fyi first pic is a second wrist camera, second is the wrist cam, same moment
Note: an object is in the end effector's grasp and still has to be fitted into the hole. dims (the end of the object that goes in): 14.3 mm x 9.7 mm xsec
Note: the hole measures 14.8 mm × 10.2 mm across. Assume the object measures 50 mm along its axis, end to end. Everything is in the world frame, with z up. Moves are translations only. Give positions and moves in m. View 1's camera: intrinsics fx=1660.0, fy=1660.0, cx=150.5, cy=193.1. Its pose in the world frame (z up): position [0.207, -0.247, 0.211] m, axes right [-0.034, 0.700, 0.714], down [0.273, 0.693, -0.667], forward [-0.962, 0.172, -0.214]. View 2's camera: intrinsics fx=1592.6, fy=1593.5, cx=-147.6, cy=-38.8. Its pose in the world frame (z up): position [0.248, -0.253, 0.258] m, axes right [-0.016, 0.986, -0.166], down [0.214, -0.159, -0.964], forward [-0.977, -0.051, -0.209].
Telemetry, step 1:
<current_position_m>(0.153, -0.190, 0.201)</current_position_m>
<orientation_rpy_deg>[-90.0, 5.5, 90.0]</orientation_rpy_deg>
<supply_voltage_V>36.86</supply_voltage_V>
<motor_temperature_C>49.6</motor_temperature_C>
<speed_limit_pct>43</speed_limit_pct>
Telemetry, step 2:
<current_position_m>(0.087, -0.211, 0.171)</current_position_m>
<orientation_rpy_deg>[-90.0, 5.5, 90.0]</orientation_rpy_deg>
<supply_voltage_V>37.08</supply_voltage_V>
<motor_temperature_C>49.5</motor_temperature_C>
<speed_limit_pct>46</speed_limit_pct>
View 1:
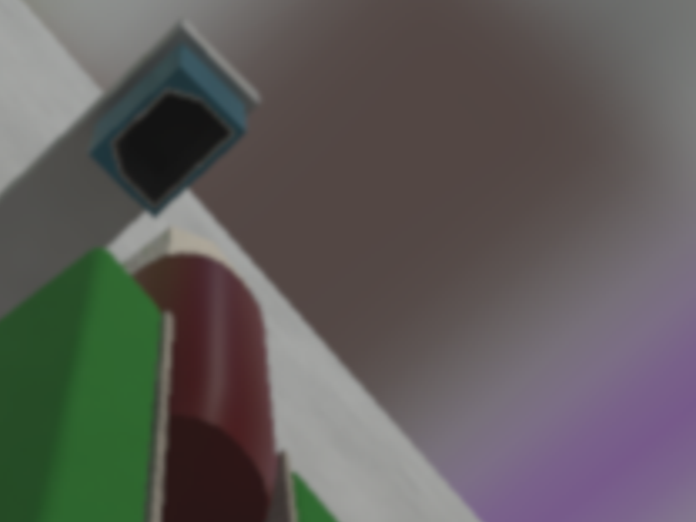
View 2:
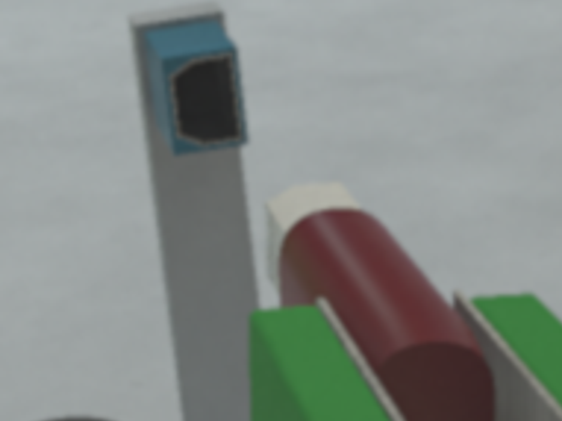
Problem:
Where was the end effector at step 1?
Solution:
(0.153, -0.190, 0.201)
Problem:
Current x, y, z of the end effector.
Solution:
(0.087, -0.211, 0.171)
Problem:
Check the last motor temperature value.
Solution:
49.5 C
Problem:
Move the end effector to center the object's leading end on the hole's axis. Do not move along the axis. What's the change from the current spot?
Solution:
(0.000, 0.000, -0.001)
